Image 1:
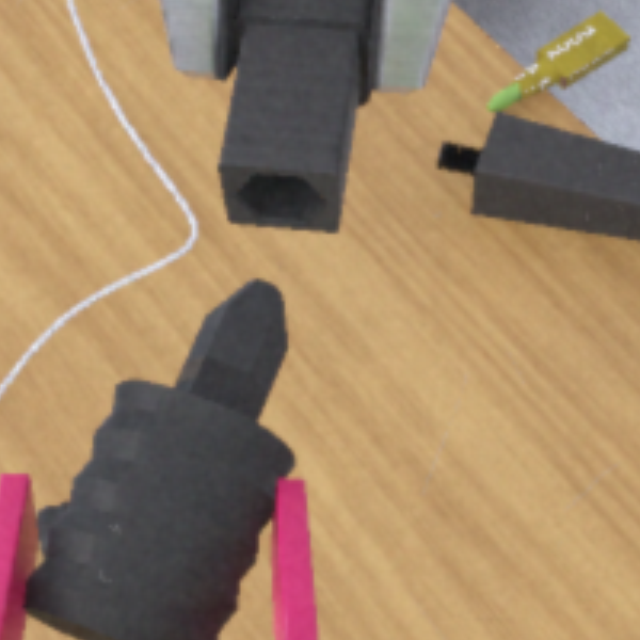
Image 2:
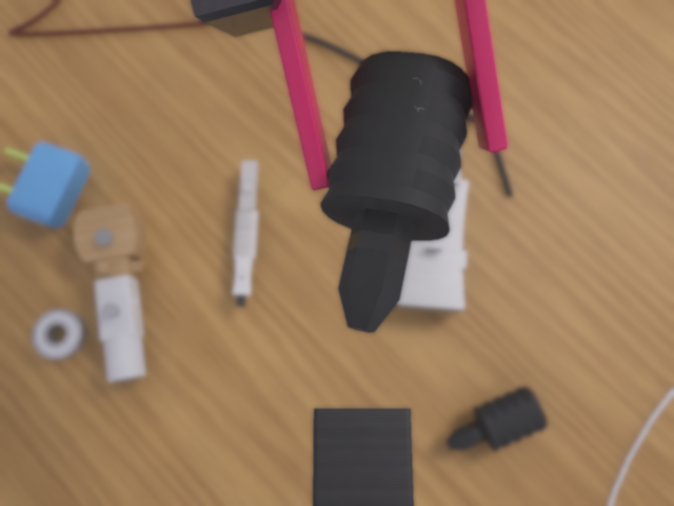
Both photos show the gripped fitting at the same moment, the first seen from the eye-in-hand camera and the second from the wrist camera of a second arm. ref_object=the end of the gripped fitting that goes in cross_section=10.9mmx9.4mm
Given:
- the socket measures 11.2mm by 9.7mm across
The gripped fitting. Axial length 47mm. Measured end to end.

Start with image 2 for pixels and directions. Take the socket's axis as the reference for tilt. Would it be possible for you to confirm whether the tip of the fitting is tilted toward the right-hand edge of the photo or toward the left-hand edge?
It is tilted toward the left-hand edge.
